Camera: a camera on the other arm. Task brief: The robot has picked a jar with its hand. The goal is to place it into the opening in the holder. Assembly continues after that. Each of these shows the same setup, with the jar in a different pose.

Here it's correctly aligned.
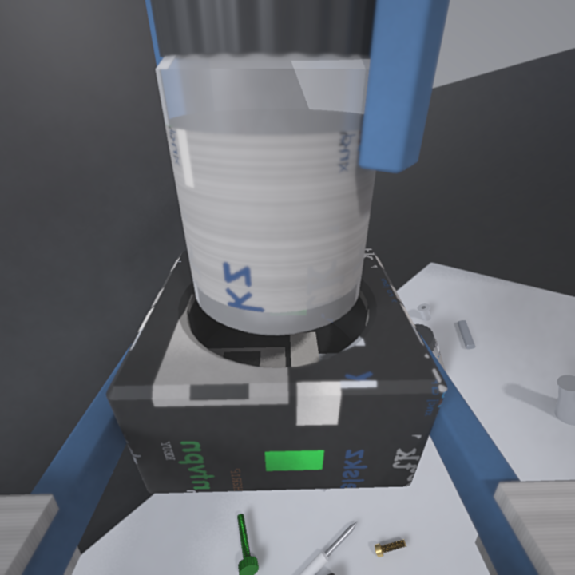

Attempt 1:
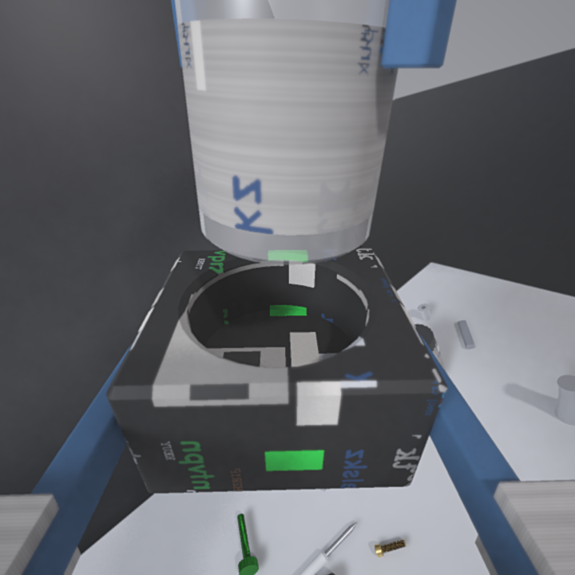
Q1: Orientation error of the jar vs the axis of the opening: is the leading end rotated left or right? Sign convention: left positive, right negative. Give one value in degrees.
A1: 2

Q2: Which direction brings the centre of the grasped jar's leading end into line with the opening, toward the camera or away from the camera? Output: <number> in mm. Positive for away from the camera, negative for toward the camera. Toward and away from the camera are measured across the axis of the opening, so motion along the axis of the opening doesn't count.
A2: -6.8

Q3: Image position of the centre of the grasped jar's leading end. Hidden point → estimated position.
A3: (285, 228)

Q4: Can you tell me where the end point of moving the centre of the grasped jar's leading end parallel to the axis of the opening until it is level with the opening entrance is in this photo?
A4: (285, 284)

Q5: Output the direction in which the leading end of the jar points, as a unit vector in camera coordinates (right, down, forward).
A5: [-0.03, 0.84, 0.54]

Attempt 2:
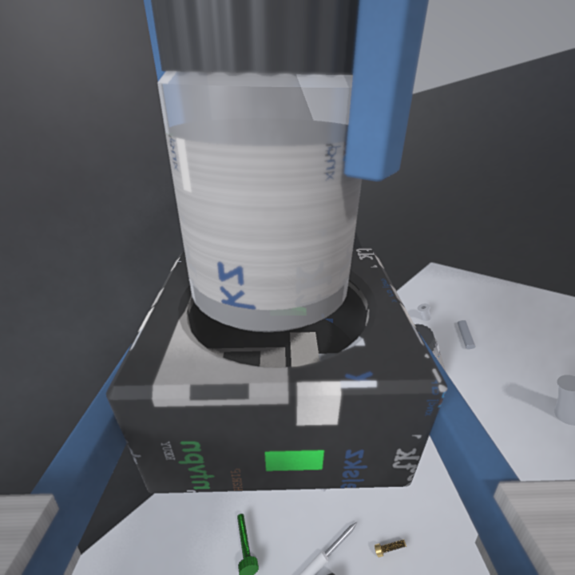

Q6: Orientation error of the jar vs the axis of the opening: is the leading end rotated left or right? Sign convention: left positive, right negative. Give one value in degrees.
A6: 1

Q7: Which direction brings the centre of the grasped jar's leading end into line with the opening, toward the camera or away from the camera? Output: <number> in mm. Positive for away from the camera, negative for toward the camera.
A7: -4.3

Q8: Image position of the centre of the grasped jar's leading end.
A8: (270, 287)

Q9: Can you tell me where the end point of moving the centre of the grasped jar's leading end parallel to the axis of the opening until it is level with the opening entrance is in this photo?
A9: (270, 288)

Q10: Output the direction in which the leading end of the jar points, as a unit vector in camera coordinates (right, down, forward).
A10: [-0.02, 0.85, 0.53]

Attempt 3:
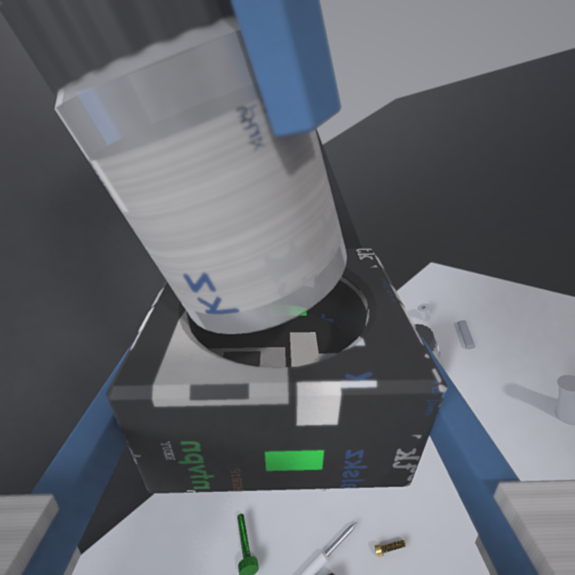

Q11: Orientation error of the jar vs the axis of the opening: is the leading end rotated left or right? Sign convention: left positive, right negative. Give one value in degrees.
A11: -18

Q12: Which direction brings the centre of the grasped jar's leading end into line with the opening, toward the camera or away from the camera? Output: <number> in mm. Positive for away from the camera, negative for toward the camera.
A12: 0.8

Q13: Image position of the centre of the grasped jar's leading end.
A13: (267, 278)

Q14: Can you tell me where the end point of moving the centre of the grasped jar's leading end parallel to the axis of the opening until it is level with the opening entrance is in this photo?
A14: (268, 298)

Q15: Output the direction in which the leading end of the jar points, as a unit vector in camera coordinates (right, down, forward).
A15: [0.31, 0.77, 0.56]
